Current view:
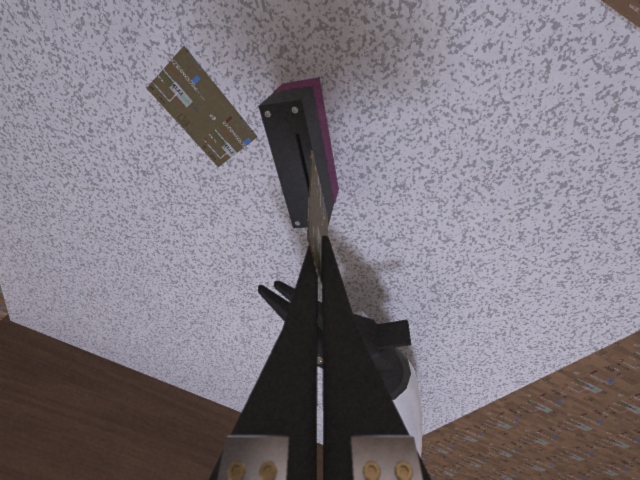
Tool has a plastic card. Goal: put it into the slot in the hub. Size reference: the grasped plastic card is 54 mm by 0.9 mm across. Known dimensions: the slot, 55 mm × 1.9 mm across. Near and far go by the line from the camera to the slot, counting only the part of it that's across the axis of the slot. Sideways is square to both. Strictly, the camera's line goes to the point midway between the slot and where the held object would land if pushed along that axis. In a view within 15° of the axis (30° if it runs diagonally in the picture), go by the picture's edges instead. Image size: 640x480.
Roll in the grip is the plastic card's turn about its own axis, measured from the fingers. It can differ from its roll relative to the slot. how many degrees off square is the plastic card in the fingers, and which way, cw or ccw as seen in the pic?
11° ccw

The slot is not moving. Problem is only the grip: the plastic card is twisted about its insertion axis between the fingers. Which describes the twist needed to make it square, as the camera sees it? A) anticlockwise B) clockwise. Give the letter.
B

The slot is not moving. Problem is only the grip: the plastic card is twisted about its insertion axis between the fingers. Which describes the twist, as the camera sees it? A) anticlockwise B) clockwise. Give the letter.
A

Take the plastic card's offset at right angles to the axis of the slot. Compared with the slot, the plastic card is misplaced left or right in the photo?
Right

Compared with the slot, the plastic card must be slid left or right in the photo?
Left

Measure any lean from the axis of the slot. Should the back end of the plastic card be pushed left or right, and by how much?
Left, 10°
